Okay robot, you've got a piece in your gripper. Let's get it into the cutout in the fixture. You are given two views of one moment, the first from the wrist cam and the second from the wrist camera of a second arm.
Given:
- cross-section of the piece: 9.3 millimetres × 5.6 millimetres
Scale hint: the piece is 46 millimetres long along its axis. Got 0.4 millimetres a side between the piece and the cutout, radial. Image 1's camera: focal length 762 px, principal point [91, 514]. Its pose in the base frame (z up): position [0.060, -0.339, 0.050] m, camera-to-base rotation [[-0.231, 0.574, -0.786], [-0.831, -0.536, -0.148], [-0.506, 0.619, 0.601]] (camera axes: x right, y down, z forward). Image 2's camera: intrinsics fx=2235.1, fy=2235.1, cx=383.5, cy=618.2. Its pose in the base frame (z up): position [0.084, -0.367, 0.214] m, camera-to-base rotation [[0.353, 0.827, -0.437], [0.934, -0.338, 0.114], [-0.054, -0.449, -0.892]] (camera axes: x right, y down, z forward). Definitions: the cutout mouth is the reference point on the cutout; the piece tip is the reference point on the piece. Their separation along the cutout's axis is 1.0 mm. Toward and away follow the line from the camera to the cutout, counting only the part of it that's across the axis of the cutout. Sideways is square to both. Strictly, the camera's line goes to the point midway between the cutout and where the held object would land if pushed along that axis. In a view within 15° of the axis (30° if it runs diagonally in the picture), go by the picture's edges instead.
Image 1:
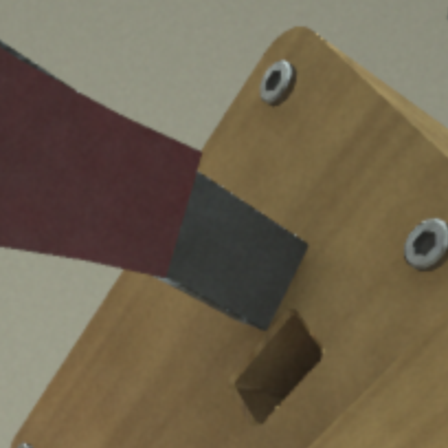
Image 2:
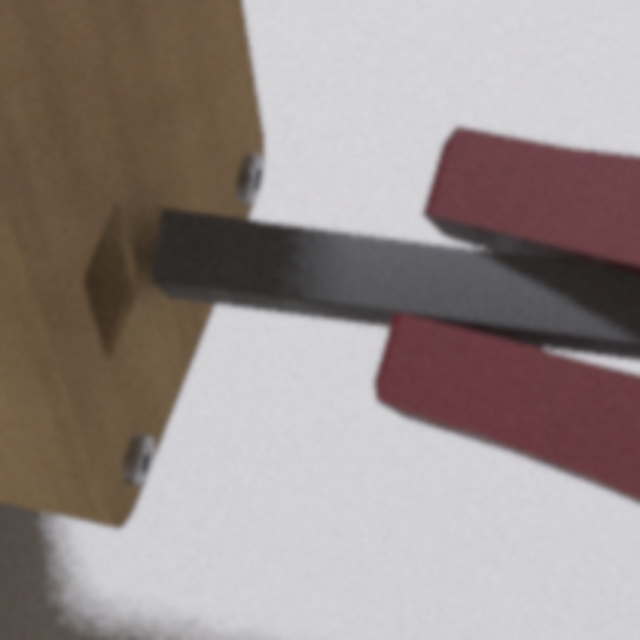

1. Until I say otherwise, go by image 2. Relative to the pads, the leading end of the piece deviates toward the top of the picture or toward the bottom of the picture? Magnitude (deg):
8 degrees down

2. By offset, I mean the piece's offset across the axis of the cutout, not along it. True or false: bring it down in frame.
True

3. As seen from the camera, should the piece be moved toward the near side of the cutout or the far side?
near

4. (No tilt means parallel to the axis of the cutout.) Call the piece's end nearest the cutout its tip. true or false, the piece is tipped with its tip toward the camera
true

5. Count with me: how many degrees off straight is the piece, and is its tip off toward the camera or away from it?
8 degrees, toward the camera.

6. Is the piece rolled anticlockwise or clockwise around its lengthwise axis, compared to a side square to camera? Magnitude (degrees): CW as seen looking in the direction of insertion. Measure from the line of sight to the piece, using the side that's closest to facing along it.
8 degrees clockwise

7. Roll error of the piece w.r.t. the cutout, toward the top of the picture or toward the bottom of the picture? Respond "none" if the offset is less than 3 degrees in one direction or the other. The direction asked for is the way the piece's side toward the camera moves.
Down

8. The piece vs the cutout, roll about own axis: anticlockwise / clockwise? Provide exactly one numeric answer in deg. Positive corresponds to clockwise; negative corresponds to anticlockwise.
-26
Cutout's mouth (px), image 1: [273, 369]
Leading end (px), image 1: [270, 283]
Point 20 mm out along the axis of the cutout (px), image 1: [123, 325]
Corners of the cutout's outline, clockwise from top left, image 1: [291, 310], [321, 353], [255, 425], [229, 383]
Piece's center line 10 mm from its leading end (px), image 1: [201, 242]
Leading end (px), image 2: [165, 254]
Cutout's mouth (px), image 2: [112, 282]
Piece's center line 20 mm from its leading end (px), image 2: [422, 288]
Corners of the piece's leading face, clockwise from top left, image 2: [161, 206], [179, 228], [169, 299], [151, 281]
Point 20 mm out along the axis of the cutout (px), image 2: [371, 339]
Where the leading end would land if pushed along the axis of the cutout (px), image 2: [154, 251]
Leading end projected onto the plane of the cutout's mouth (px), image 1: [276, 286]

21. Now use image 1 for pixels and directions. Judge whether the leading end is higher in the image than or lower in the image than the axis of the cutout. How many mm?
7.9 mm higher

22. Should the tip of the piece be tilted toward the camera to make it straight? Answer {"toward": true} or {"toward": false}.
{"toward": false}
